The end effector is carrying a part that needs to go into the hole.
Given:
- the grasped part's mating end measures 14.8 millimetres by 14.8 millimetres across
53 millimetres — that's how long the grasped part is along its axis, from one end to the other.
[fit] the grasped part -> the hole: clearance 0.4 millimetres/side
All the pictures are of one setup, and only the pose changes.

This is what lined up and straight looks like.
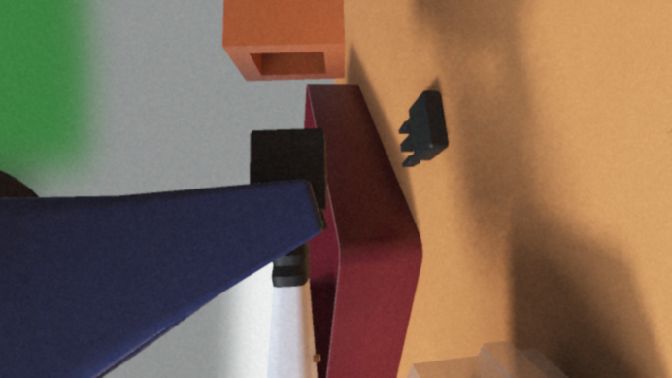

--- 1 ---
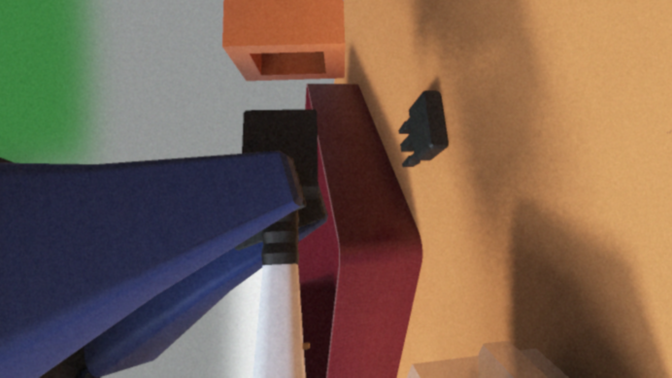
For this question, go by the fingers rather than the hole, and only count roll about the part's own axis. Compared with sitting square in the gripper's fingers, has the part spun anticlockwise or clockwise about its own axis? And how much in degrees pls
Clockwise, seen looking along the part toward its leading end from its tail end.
Clockwise, 12°
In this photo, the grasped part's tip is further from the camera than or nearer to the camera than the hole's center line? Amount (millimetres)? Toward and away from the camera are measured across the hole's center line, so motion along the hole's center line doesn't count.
0.0 mm
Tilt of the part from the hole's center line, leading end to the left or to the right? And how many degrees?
Right, 1°
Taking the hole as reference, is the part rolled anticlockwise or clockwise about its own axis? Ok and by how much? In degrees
Clockwise, 3°

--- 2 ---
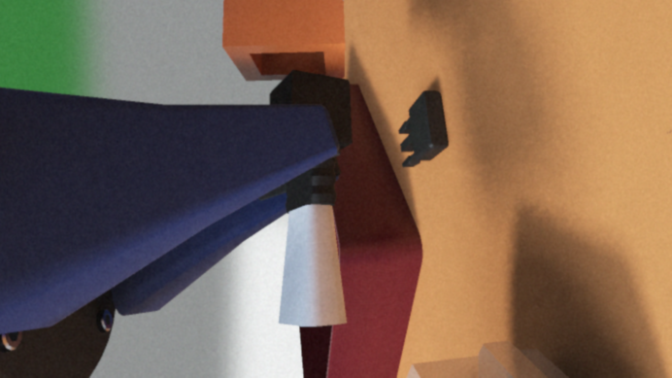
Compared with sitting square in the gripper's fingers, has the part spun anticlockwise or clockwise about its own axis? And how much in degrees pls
Clockwise, 28°
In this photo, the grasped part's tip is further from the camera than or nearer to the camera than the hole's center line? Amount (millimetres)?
Further, 9.8 mm
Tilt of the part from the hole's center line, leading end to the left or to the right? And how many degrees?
Right, 1°
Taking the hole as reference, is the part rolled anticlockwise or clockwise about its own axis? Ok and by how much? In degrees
Clockwise, 28°

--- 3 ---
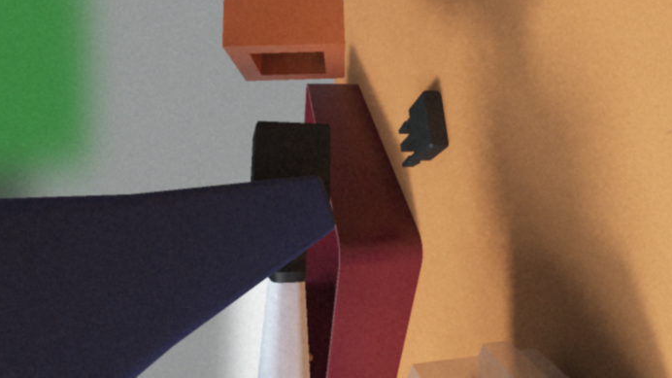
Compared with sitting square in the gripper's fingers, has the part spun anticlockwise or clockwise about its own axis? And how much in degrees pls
0°
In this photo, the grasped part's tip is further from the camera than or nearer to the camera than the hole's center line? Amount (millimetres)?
Nearer, 1.9 mm
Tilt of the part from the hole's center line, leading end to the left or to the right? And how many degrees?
Right, 2°
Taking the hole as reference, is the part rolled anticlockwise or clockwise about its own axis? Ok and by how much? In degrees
Clockwise, 13°

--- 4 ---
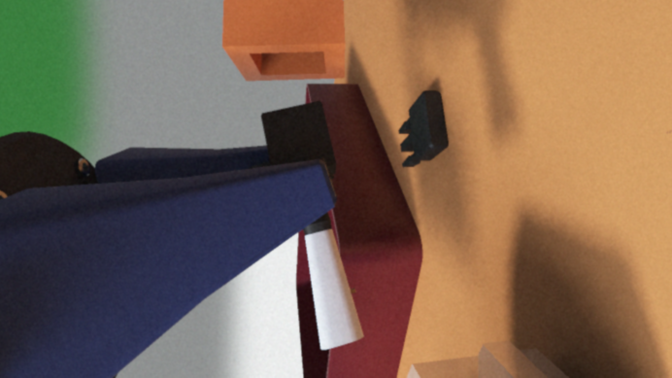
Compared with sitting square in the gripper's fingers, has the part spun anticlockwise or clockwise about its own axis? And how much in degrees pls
Clockwise, 4°
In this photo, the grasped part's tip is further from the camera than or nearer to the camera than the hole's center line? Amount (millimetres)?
Further, 16.3 mm
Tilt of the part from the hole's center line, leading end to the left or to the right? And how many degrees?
Left, 11°
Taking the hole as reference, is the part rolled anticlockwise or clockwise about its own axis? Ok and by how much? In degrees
Clockwise, 2°

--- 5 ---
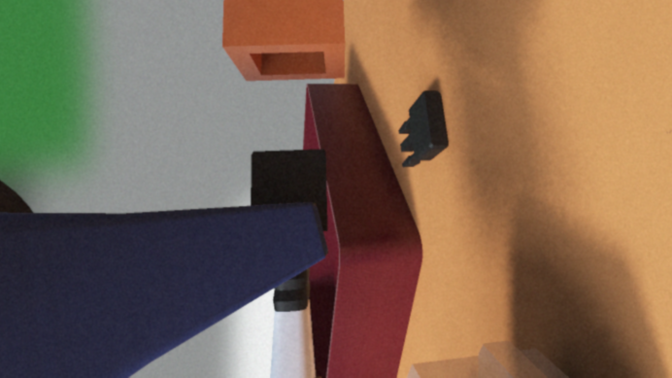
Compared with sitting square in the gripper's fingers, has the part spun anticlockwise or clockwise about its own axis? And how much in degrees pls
Anticlockwise, 2°
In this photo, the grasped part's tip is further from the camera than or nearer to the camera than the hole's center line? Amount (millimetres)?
Nearer, 0.1 mm
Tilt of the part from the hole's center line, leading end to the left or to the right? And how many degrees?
0°
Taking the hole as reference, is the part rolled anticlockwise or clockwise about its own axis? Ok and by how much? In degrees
Clockwise, 2°

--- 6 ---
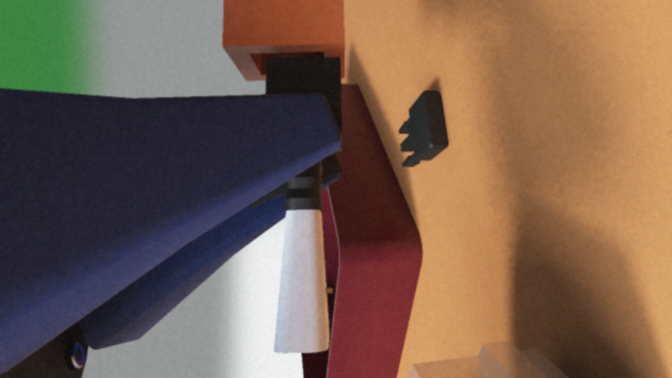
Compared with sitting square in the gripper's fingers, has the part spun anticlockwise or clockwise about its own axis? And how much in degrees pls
0°
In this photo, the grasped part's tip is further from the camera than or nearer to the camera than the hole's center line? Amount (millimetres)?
Nearer, 4.8 mm
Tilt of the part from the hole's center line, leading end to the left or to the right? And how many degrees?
Right, 1°
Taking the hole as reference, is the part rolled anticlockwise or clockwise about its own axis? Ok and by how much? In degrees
Clockwise, 1°

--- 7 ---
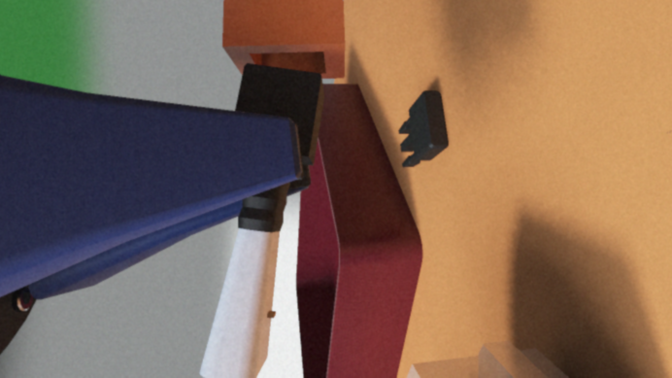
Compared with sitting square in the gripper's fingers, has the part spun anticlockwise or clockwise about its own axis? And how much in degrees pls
0°
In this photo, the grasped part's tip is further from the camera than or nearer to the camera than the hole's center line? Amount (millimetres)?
Nearer, 8.9 mm
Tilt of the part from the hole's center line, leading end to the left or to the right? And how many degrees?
Right, 10°
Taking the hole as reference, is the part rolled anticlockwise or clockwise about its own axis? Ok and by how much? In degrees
0°
